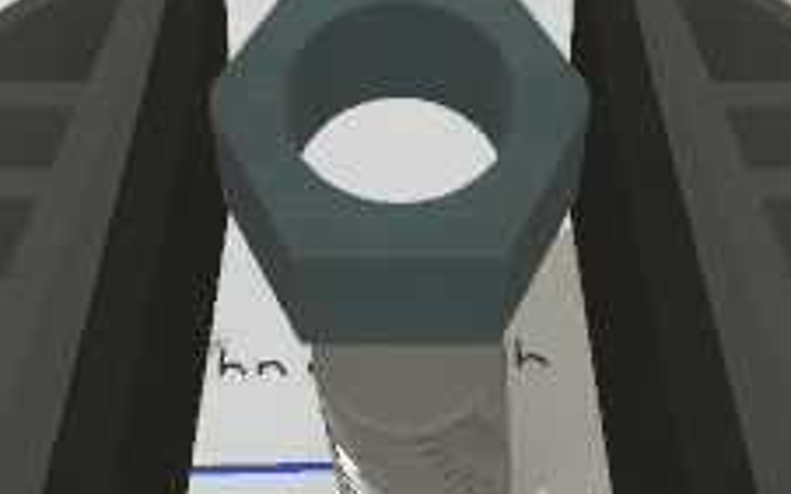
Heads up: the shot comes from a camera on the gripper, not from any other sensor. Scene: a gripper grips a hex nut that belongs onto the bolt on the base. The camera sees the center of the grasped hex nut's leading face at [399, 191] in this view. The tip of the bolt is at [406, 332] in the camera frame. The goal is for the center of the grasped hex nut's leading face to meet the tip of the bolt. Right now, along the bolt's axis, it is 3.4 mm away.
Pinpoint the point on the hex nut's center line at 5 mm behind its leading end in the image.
[399, 136]
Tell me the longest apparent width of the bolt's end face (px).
195 px
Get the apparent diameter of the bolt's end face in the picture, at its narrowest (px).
188 px
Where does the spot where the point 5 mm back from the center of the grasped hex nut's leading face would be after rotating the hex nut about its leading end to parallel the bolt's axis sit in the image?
[392, 136]
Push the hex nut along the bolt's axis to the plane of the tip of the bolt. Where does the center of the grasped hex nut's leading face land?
[403, 225]
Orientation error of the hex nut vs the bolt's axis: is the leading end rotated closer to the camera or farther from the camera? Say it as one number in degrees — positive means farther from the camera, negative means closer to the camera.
+0.7
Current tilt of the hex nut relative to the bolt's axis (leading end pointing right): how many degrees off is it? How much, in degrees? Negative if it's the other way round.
-3.7
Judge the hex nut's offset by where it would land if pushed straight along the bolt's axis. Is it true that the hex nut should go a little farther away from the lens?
No
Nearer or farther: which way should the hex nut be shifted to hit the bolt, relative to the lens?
Nearer
